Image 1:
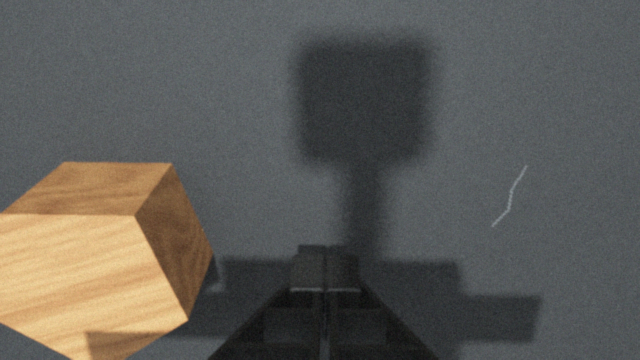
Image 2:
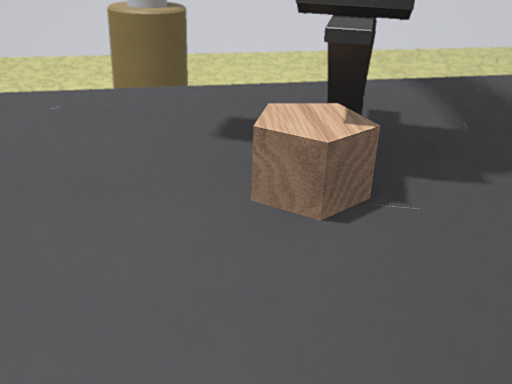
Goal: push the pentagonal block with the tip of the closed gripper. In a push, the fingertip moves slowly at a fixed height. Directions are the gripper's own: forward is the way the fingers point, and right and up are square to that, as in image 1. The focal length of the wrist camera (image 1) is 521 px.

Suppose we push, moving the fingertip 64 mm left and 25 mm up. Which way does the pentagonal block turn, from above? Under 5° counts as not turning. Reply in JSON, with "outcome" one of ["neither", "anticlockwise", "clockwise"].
{"outcome": "anticlockwise"}
